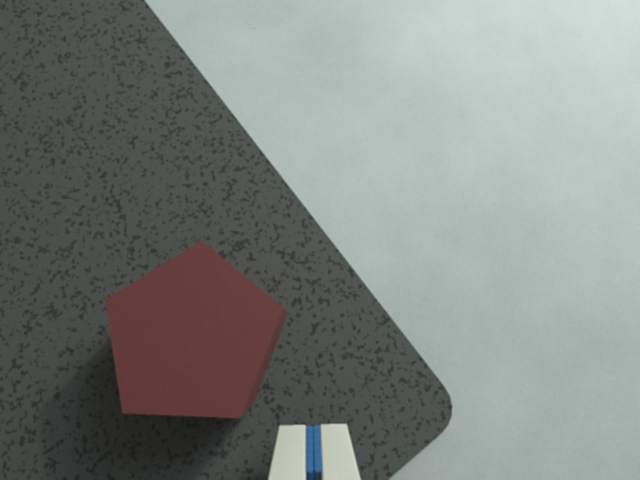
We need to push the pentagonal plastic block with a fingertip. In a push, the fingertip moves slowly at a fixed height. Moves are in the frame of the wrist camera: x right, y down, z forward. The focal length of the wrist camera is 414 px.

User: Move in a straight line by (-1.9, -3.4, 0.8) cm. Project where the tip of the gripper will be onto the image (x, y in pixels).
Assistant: (258, 333)

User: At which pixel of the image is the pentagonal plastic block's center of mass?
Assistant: (202, 333)

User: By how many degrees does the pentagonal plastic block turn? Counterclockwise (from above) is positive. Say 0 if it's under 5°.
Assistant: 16
